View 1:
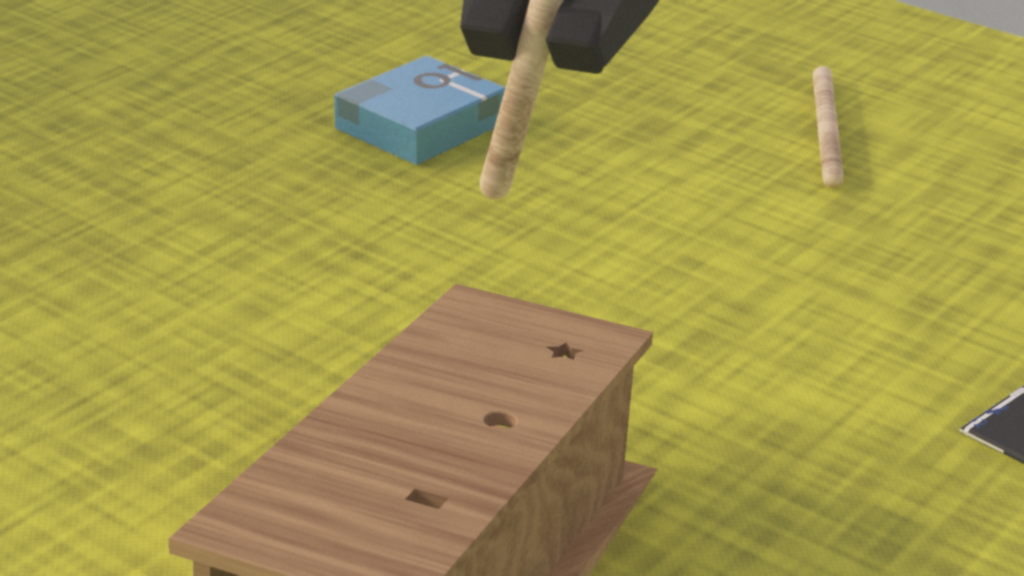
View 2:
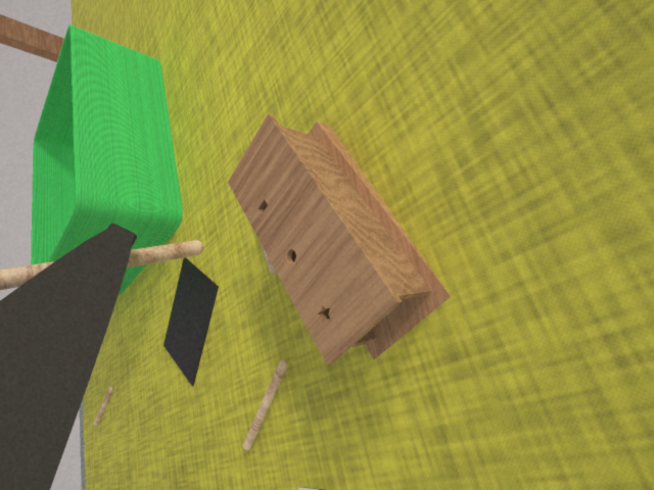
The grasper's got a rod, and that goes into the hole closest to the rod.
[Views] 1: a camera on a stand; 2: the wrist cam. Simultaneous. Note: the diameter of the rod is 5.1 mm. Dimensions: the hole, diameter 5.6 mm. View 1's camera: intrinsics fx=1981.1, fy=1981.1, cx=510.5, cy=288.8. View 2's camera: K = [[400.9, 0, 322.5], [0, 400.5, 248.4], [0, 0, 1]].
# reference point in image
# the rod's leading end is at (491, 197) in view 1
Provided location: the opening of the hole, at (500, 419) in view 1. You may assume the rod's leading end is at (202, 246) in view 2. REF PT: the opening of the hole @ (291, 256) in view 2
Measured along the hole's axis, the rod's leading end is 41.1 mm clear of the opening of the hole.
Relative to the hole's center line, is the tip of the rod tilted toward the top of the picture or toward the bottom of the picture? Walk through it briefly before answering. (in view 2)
Tip at (202, 246)
50 mm back along its center line: (17, 277)
If it were straight, that would be at (18, 244)
The difference has a component of 33.0 px toward the bottom of the picture
At about 4.01 px/mm, that's 33.0 / 4.01 = 8.2 mm
Its tail end leans asin(8.2 / 50) = 9° that way, so its tip points toward the top of the picture
So: Up
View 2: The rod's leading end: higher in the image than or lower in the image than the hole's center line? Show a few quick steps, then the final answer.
Tip at (202, 246), hole at (291, 256)
Gap along the axis ≈ 41.1 mm
Pushed straight in, it lands at (293, 247)
Its miss has a component of 8.5 px toward the top of the picture
Scale that way ≈ 2.43 px/mm
Offset = 8.5 / 2.43 = 3.5 mm
So: Higher
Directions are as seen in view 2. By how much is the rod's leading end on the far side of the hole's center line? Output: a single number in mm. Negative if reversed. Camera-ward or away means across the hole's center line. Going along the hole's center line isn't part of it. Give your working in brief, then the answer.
View 2: tip at (202, 246), hole at (291, 256)
View 1: tip at (491, 197), hole at (500, 419)
Let g be the gap along the axis, d the offset away from view 2's camera, and s the offset downward in view 2
s ≈ -3.5 mm
In view 2 it looks 29.4 mm out along the axis: 0.74 g + 0.68 d + 0.01 s = 29.4
In view 1 it looks 35.5 mm out along the axis: 0.87 g - 0.44 d + 0.23 s = 35.5
Solving: g = 41.0 mm, d = -1.4 mm
So: -1.4
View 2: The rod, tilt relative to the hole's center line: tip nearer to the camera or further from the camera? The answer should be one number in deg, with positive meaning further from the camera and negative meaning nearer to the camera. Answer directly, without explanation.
-7
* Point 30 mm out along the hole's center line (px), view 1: (510, 259)
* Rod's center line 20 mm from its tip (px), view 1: (523, 84)
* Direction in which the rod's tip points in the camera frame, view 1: [-0.25, 0.86, 0.45]
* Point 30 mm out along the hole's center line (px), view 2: (229, 256)
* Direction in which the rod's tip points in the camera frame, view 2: [0.75, -0.16, 0.64]
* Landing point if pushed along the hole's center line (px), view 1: (478, 420)
